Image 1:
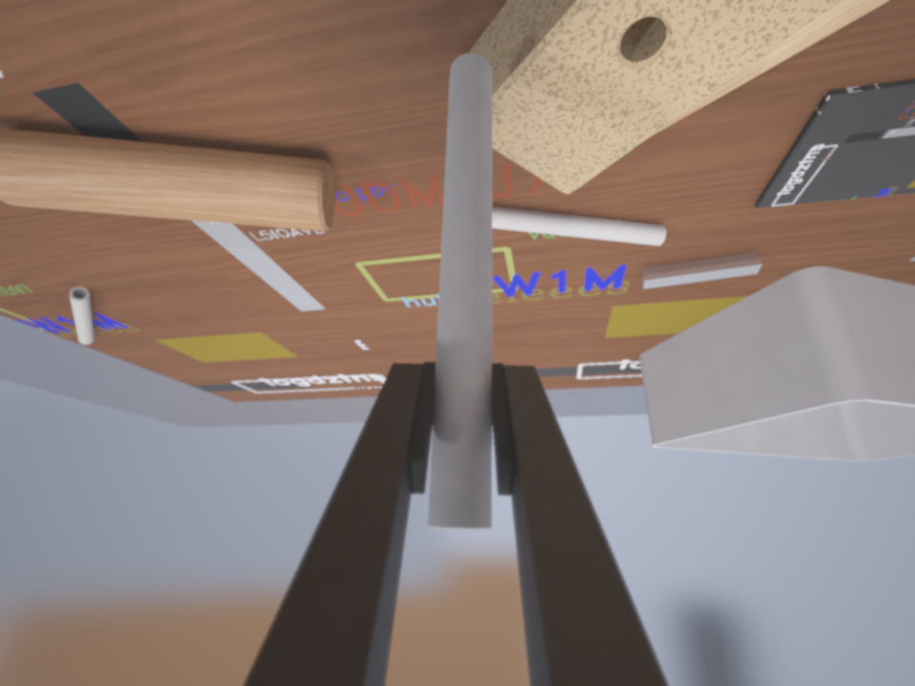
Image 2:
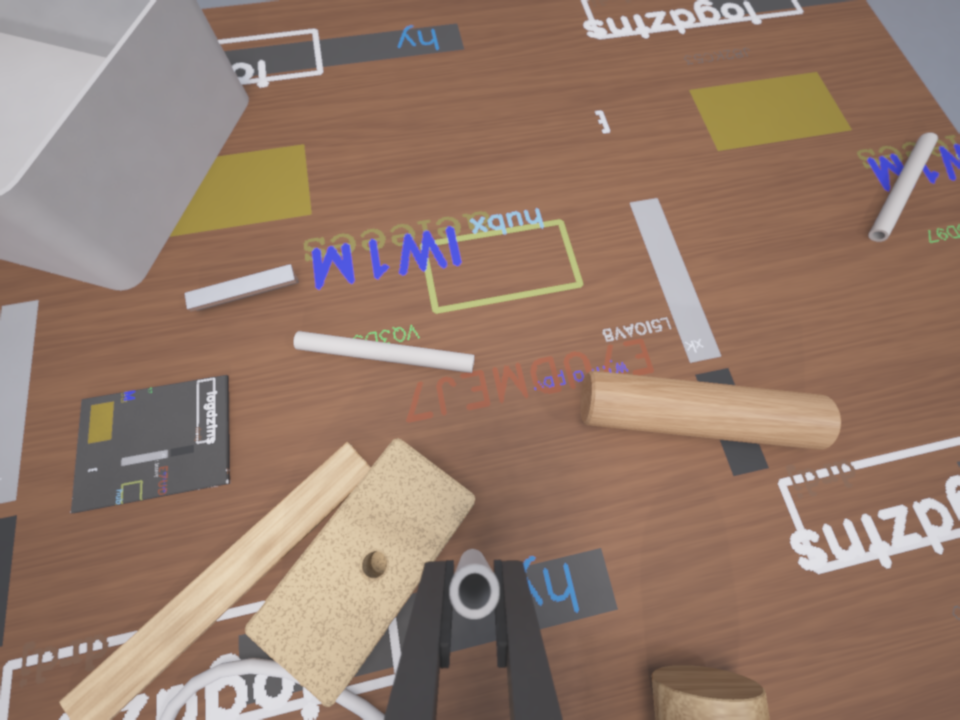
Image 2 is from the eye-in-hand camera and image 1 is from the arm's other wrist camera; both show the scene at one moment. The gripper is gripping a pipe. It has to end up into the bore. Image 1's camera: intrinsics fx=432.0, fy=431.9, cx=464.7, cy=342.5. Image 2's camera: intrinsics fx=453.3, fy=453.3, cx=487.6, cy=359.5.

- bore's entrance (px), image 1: (643, 43)
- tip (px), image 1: (471, 73)
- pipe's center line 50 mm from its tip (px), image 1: (466, 266)
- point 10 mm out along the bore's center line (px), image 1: (649, 72)
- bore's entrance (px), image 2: (373, 564)
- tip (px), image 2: (472, 562)
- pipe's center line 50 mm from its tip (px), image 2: (473, 572)
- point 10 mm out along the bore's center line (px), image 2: (368, 567)
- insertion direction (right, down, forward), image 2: [-0.03, 0.33, 0.94]
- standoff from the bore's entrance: 9 mm
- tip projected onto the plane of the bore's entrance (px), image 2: (472, 560)
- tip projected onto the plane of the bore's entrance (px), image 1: (471, 46)
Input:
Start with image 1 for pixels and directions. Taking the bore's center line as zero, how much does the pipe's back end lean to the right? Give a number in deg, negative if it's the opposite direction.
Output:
-1
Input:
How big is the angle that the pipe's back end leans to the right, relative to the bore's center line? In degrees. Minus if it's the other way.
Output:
-1
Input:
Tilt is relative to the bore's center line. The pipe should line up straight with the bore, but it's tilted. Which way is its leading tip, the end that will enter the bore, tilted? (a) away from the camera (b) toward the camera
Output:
b
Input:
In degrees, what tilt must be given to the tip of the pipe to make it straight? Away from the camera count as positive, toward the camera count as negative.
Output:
+2°
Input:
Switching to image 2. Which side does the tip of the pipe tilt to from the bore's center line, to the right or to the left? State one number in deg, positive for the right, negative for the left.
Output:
0
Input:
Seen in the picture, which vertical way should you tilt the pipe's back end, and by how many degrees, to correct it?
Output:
Down, 2°
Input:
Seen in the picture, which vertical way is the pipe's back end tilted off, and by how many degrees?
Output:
Up, 2°
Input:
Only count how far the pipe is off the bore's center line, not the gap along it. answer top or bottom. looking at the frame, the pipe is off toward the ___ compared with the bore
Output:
top
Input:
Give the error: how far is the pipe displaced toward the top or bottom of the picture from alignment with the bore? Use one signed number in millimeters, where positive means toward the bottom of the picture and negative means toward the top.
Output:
-2 mm
